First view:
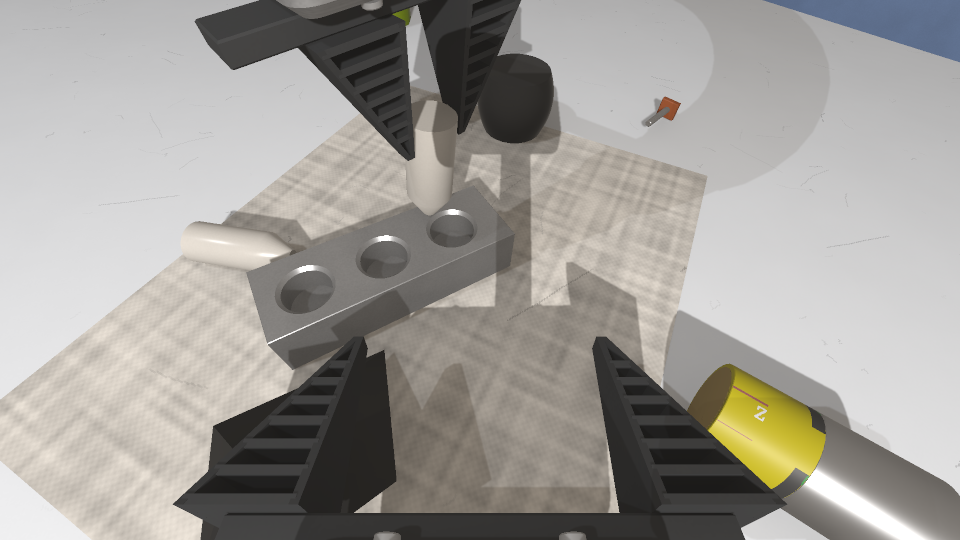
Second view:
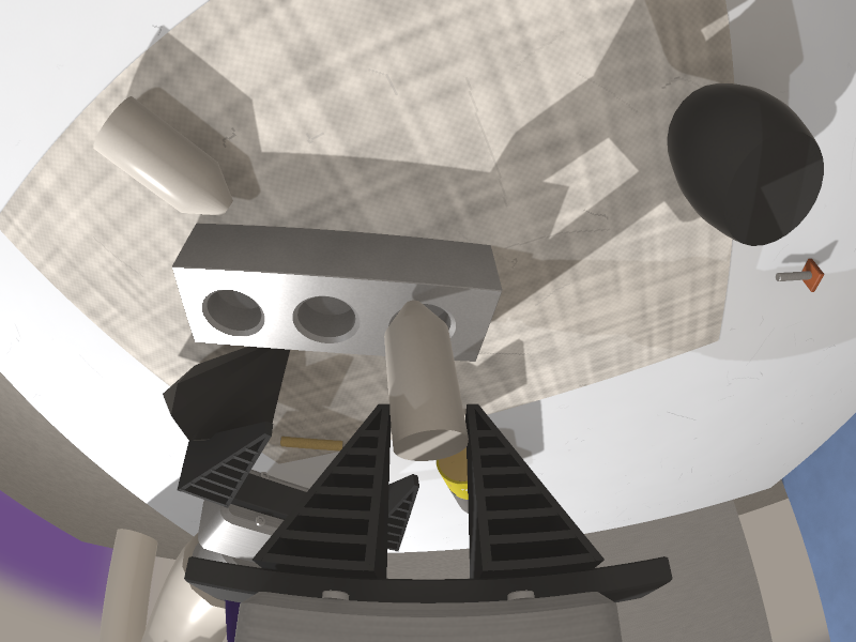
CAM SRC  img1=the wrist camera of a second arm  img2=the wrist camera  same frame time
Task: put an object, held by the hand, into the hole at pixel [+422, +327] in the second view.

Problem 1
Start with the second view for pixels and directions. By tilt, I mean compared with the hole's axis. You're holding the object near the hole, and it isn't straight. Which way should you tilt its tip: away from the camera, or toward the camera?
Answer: away
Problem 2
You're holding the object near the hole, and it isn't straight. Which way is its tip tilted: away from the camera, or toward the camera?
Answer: toward
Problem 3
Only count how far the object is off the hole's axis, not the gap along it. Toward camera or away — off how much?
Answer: 13 mm toward the camera.
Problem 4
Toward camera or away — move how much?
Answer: 13 mm away from the camera.
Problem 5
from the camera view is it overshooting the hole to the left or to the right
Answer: to the left
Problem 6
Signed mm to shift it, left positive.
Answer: -3 mm
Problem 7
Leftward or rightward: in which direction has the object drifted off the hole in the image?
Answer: Leftward
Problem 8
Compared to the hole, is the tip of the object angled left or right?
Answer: Left.
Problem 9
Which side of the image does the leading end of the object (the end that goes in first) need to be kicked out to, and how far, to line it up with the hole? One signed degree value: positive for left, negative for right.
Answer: -4°
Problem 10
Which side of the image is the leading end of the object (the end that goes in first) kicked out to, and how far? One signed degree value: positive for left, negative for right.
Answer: 4°
